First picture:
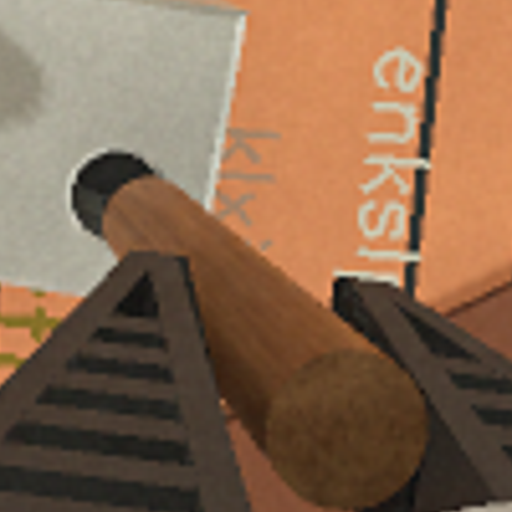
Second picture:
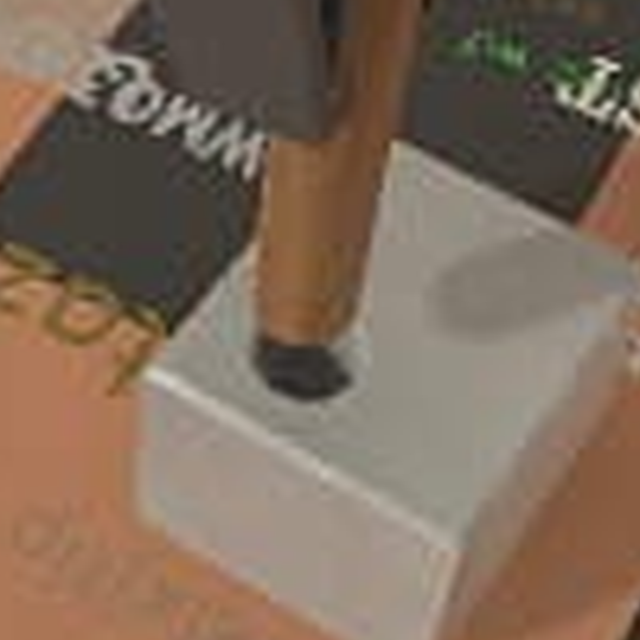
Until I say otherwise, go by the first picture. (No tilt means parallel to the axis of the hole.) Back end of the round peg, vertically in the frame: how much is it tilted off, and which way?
2°, up
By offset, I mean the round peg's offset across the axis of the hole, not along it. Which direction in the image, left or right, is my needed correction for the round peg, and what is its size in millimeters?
Left, 3 mm
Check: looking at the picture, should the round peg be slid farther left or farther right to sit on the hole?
Farther left
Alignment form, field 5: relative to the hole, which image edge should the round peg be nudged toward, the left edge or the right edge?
Left edge
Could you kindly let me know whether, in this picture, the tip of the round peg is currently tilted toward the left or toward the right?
The tip is tilted toward the left.
